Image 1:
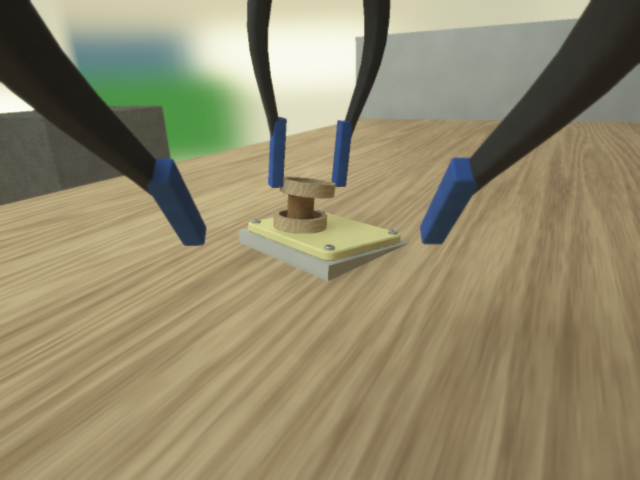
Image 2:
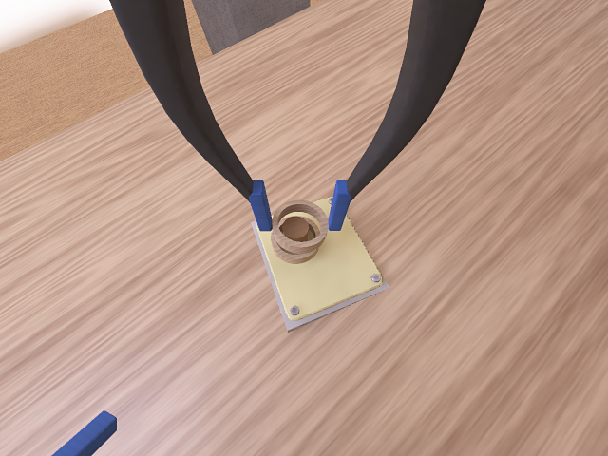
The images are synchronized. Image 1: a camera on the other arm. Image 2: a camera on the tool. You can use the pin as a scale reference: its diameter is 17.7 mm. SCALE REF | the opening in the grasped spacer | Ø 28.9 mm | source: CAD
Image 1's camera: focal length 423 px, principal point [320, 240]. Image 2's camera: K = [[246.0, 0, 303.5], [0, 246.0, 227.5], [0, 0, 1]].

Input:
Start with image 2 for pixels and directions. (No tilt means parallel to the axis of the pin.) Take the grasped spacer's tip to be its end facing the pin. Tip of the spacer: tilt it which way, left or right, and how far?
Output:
5° to the right
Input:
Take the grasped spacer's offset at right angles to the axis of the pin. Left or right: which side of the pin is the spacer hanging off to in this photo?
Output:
right
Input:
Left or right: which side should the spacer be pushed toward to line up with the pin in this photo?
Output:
left
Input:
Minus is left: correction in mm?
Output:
-2.7 mm
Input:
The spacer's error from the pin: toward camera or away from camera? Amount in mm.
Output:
Toward camera, 2.9 mm.
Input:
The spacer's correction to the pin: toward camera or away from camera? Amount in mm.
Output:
Away from camera, 2.9 mm.
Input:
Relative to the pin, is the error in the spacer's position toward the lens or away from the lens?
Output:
Toward the lens
